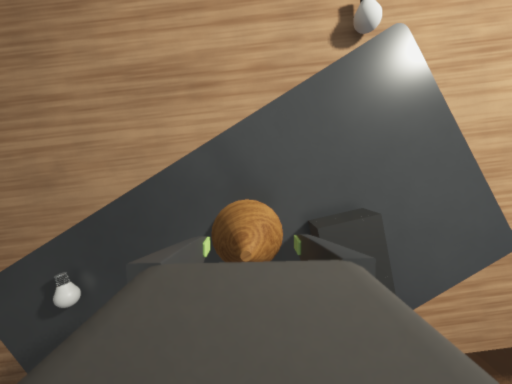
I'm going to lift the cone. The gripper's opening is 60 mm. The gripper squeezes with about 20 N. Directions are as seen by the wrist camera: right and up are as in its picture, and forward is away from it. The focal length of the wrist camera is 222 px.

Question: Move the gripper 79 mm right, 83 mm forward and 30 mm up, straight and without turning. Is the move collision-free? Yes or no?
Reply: Yes

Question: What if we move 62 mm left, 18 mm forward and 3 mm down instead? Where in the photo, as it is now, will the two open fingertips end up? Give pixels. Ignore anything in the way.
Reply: (136, 241) and (212, 240)

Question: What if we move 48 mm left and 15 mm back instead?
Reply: (129, 248) and (223, 246)

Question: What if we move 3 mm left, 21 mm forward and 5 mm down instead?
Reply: (211, 243) and (286, 241)

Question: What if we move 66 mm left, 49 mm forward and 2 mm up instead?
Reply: (149, 228) and (214, 227)

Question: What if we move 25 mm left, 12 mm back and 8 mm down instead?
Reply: (168, 259) and (259, 257)

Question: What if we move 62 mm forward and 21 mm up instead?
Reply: (222, 208) and (283, 207)

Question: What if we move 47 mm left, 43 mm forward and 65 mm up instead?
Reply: (168, 161) and (234, 160)

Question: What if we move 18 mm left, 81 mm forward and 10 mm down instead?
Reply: (208, 235) and (264, 233)
